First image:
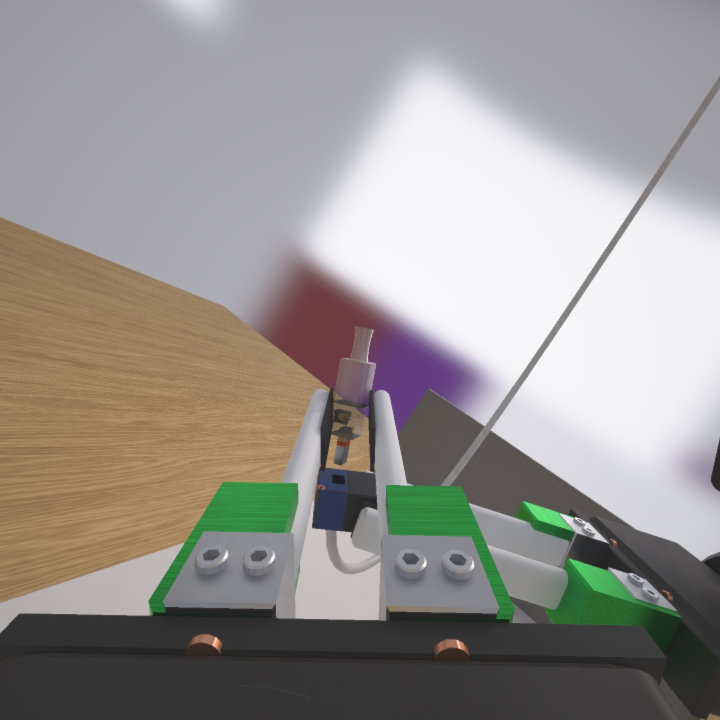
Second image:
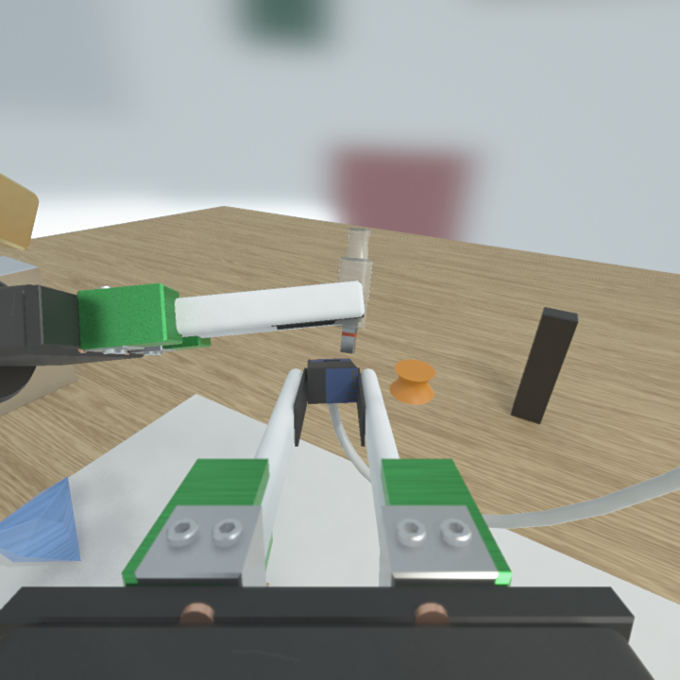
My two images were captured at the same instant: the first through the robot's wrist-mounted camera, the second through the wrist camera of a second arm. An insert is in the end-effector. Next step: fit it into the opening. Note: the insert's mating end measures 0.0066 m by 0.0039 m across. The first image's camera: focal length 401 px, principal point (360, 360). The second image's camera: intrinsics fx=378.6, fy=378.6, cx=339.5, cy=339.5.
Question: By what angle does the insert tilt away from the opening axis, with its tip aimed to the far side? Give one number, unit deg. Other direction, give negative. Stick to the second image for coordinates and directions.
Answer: 2
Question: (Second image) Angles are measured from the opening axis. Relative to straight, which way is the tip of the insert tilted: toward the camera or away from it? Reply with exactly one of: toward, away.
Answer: away
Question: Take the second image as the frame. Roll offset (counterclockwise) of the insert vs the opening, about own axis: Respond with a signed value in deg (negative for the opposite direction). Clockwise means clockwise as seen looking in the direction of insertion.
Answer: -24
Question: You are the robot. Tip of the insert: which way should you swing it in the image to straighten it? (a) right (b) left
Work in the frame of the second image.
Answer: a
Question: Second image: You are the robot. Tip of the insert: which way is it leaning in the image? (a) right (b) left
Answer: b
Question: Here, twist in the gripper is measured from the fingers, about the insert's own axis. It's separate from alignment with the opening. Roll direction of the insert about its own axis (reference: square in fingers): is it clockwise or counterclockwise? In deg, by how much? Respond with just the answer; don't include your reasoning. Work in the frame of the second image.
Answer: clockwise, 19°
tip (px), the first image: (339, 462)
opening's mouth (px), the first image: (338, 479)
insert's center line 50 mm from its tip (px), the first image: (360, 350)
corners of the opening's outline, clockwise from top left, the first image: (332, 474), (343, 475), (344, 484), (332, 482)
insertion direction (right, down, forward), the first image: [-0.15, 0.97, 0.16]
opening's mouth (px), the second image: (331, 360)
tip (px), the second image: (347, 352)
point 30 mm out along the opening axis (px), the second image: (330, 299)
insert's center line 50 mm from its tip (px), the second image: (357, 249)
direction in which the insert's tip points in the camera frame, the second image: [-0.09, 0.99, 0.10]
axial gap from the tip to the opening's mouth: 4 mm
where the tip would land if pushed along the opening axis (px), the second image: (347, 360)
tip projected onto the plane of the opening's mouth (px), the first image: (338, 470)
